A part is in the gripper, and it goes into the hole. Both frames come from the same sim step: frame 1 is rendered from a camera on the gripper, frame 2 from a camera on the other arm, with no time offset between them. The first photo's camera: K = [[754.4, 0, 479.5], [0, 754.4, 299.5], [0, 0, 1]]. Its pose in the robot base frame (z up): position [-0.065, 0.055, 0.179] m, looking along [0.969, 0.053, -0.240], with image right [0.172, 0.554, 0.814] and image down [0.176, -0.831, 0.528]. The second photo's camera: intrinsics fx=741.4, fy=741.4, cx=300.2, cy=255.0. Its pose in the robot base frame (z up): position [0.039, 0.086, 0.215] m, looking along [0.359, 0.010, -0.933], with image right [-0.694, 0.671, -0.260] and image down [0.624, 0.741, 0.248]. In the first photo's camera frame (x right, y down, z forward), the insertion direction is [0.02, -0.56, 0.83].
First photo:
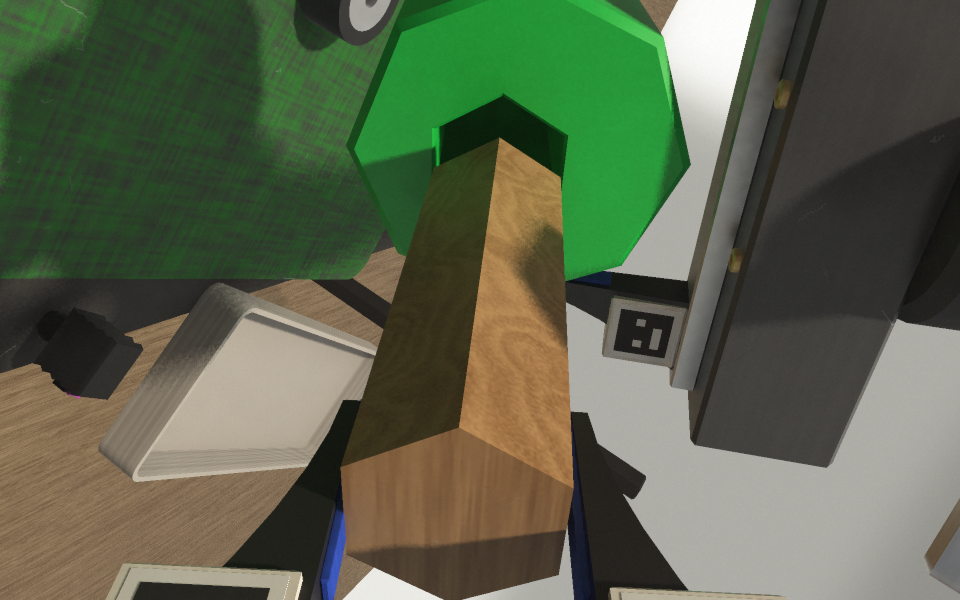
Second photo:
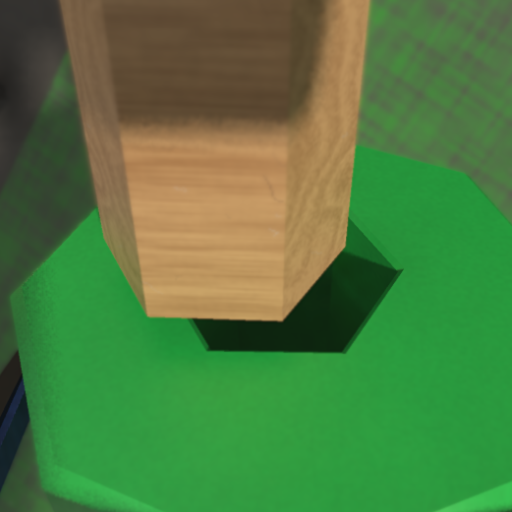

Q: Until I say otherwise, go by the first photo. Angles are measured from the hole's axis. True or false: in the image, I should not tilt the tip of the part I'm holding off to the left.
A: False

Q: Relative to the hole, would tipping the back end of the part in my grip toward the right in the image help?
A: Yes

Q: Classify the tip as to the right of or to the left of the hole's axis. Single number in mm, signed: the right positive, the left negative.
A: -0.5

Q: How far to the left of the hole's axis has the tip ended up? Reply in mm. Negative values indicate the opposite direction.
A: 0.5

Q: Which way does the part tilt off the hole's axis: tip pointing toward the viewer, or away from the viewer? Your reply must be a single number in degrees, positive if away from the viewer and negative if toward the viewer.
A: 1

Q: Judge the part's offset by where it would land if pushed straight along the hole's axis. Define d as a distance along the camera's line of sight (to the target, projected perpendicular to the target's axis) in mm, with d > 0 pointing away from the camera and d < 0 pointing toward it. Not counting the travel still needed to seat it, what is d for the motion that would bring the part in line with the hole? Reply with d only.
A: -6.3
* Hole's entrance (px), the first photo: [497, 167]
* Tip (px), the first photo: [494, 205]
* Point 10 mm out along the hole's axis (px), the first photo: [497, 190]
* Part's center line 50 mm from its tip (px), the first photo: [474, 362]
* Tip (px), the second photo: [224, 242]
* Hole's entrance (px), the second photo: [279, 266]
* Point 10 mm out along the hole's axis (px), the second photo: [279, 202]
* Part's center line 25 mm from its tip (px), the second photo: [216, 39]
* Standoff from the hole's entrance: 3.6 mm
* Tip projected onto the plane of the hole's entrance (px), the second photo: [226, 264]
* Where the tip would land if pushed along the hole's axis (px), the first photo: [494, 197]
